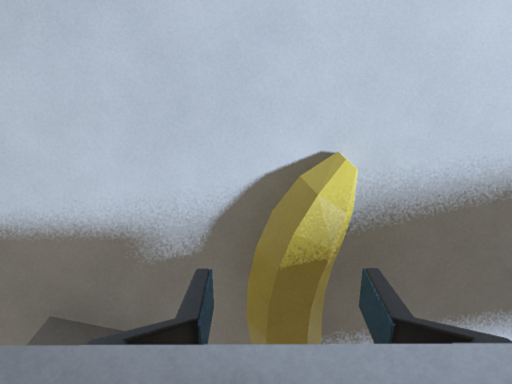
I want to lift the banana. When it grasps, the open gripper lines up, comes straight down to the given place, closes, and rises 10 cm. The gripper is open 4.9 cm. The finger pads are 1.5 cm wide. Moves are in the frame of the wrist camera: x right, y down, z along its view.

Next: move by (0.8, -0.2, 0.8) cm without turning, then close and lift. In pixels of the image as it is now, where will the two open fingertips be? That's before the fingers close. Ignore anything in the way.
(239, 277) and (378, 276)

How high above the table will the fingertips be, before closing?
3.0 cm

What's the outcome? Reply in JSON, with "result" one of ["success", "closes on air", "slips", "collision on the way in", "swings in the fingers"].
{"result": "closes on air"}
